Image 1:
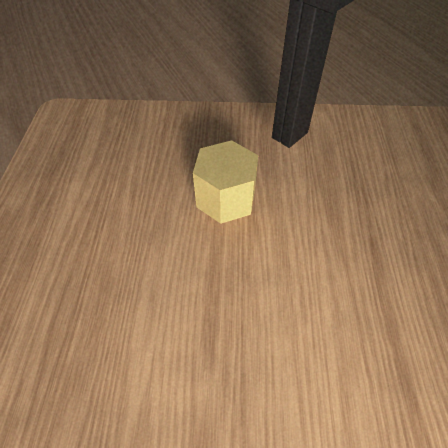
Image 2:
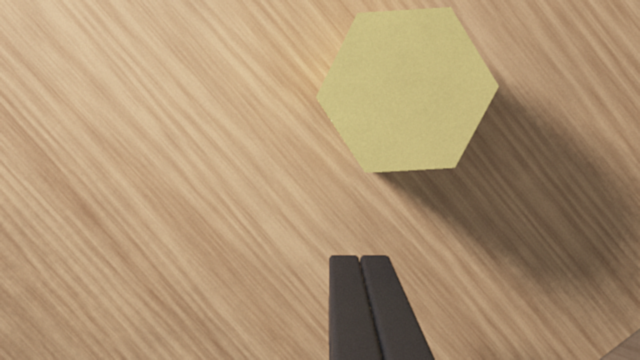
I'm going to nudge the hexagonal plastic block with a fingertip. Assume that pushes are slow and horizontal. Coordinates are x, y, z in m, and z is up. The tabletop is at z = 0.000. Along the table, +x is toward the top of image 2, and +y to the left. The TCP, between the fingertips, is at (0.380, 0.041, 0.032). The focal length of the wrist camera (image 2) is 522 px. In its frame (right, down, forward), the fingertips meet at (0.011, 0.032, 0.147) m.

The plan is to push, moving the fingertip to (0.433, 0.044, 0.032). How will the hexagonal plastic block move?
It slides, and turns clockwise by about 35° (seen from above).

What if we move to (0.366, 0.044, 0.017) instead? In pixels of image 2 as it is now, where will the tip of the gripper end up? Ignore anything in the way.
(347, 321)

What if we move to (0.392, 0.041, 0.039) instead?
(360, 261)

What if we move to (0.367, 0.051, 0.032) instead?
(323, 339)
